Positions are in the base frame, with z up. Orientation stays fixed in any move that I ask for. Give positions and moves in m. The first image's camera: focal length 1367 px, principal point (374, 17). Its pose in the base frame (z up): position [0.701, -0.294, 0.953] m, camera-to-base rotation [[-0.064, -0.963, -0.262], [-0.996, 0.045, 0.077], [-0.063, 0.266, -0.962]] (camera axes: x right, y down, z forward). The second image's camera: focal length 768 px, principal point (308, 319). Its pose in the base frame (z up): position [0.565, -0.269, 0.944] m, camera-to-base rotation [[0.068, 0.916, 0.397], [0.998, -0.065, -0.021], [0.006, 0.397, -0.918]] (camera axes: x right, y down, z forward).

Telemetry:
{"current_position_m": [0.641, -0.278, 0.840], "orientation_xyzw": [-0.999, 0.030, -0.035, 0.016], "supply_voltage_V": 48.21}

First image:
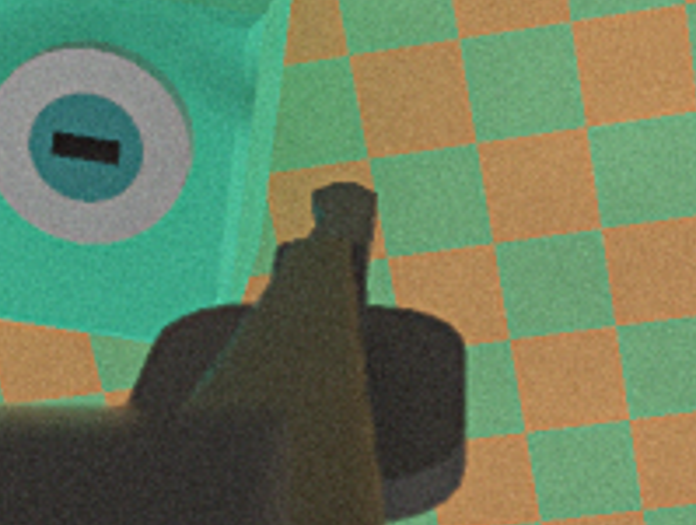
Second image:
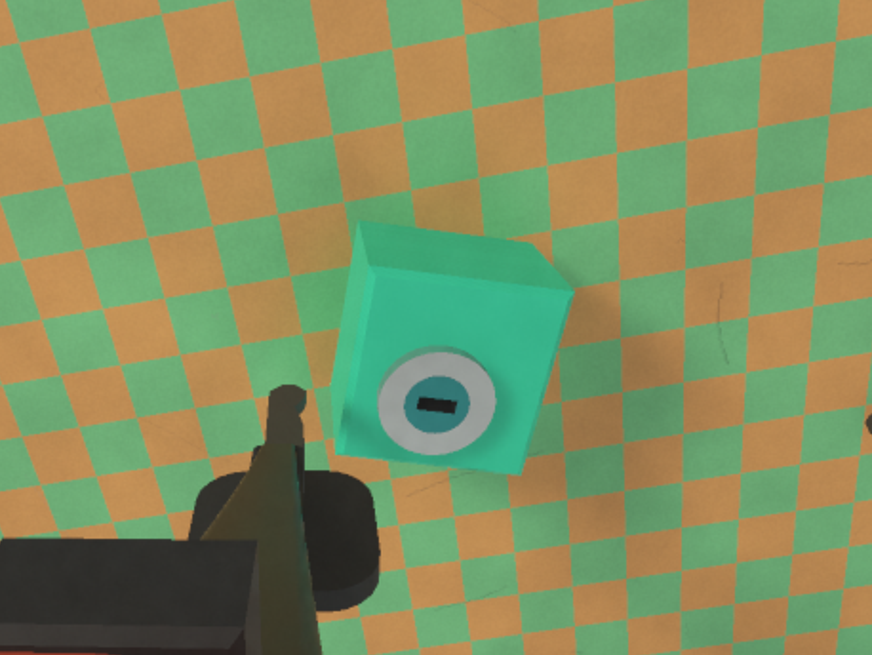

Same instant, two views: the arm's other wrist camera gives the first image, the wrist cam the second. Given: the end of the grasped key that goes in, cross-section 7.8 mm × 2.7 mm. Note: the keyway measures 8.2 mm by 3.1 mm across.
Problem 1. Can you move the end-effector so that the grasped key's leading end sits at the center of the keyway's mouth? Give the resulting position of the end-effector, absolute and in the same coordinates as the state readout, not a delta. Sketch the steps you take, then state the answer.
Now at [0.641, -0.278, 0.840]
Move by [0.006, 0.030, -0.001]
x: 0.641 + 0.006 = 0.647
y: -0.278 + 0.030 = -0.248
z: 0.840 - 0.001 = 0.839
Answer: [0.647, -0.248, 0.839]

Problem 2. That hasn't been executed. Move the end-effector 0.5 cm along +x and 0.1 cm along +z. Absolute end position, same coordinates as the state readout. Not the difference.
[0.646, -0.278, 0.841]
